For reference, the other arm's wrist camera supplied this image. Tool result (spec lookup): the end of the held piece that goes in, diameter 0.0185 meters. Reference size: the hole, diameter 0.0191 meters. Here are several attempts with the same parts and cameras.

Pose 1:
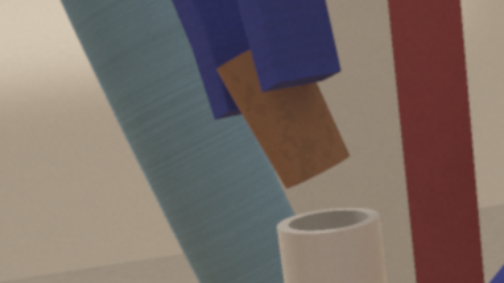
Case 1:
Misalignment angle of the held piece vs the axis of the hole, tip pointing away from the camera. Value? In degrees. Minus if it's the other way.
-6
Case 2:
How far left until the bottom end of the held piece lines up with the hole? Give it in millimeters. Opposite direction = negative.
-1
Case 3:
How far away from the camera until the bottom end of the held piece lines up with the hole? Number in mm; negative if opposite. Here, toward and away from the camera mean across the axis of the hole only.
-1
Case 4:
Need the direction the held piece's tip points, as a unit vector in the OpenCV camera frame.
[0.45, 0.88, 0.14]

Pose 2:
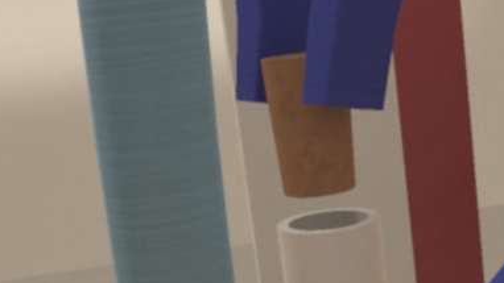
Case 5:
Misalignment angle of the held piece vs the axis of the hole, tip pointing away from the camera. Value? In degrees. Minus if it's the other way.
0
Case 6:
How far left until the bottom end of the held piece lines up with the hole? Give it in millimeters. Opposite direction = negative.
-1
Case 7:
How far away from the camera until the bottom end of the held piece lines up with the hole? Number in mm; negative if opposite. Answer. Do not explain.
-1
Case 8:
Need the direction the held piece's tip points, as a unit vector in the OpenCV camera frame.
[0.10, 0.97, 0.22]

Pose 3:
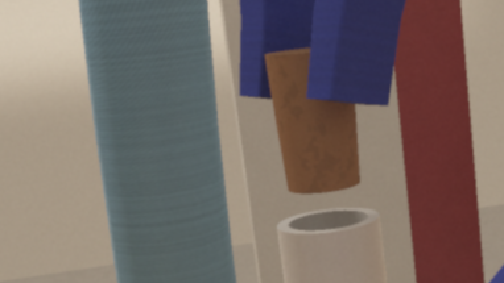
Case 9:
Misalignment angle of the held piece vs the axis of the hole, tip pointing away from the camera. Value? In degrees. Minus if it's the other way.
0
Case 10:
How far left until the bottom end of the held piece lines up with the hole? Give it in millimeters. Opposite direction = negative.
0
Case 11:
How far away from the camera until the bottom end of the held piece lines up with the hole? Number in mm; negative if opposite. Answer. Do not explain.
0
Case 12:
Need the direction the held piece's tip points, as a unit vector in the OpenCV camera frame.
[0.10, 0.97, 0.22]

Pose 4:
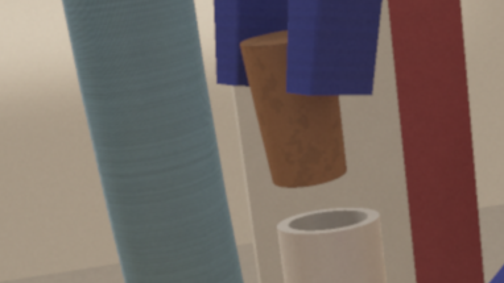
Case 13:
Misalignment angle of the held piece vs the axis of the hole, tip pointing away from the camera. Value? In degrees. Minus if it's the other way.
+6
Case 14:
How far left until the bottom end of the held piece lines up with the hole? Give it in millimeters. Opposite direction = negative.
-3
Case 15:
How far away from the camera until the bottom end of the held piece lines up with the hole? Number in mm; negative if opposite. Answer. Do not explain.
+8
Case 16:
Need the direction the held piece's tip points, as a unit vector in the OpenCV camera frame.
[0.14, 0.94, 0.32]

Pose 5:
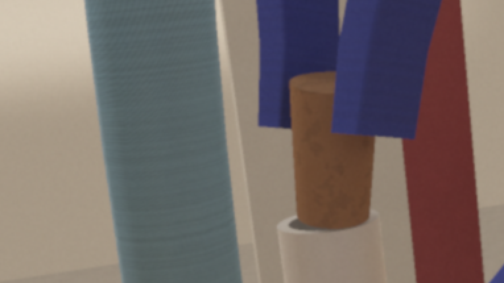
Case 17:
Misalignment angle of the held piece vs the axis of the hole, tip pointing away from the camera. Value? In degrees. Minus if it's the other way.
+9
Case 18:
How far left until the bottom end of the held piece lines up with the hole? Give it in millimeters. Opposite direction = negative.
+1
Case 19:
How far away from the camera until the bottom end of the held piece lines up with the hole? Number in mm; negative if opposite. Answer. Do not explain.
+3
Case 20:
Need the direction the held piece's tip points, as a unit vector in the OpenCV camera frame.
[-0.03, 0.93, 0.37]

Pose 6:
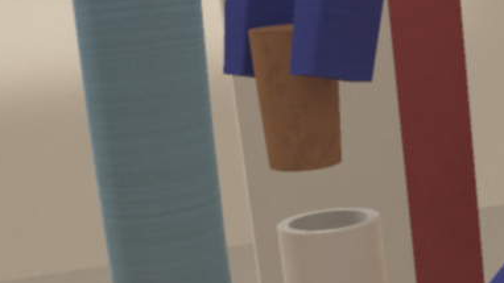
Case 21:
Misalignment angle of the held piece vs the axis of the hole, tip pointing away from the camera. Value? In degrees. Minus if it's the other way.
+2
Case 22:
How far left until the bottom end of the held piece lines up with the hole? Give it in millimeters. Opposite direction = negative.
-4
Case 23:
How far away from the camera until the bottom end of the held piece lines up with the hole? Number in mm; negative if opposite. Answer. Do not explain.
-1
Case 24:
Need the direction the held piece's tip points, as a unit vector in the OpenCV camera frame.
[0.07, 0.96, 0.25]

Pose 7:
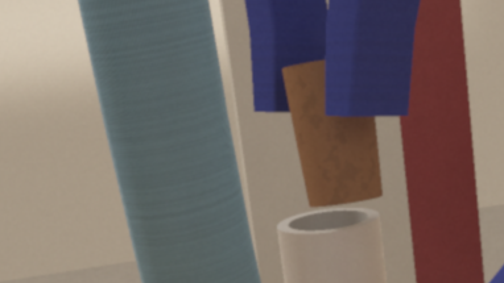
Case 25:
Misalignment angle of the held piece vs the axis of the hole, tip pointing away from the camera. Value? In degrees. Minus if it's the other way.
-8
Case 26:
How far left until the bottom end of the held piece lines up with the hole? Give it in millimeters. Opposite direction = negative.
+5
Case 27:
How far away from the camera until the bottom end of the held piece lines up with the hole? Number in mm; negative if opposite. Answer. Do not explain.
+7
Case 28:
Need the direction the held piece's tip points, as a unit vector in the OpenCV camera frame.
[0.14, 0.99, 0.09]

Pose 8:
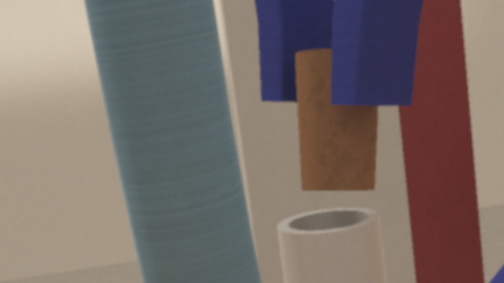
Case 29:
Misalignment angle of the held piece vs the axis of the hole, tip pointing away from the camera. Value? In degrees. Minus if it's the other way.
-11
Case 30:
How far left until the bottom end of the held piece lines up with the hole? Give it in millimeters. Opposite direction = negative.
+3
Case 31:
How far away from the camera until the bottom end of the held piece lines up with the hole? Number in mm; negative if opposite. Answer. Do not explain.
+2
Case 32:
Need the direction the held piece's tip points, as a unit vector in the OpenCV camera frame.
[0.00, 1.00, 0.02]
